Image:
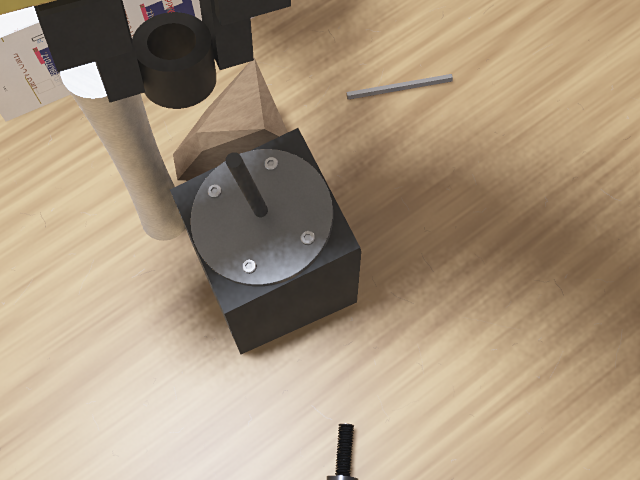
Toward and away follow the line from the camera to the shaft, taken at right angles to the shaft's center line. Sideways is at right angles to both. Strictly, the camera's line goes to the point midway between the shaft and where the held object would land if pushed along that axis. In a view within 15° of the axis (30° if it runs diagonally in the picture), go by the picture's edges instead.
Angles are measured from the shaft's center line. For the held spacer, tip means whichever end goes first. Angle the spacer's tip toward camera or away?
away
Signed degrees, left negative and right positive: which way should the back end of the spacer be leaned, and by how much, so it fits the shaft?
-12°
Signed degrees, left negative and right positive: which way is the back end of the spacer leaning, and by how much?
+12°
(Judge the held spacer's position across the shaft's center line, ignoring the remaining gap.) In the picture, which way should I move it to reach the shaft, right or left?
right
